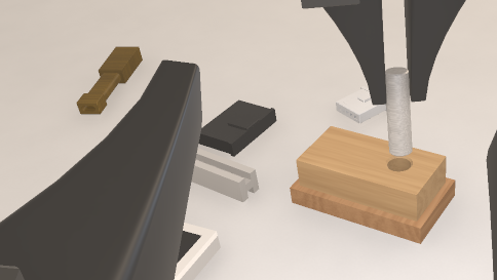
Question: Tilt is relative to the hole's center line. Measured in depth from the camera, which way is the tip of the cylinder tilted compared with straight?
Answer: Toward the camera
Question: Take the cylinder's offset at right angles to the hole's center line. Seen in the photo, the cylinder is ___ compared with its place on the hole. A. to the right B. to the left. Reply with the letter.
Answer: A
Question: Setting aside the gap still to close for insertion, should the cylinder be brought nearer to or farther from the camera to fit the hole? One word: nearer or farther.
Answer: farther
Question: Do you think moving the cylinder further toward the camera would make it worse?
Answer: Yes
